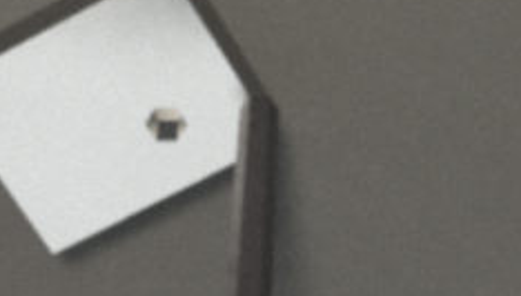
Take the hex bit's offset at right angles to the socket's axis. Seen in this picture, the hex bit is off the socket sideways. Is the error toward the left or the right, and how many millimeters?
Toward the right, 10 mm
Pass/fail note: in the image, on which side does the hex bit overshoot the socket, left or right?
Right
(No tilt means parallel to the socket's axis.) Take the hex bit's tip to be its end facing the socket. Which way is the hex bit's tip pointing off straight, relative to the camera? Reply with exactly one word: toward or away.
toward
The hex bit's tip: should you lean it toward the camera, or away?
away
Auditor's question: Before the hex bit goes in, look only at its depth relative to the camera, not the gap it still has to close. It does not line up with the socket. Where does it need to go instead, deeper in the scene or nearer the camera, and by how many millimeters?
Deeper in the scene, 4 mm
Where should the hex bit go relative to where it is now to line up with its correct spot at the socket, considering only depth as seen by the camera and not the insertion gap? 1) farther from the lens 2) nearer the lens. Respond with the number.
1
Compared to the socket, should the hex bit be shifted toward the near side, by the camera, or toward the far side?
Toward the far side, 4 mm.
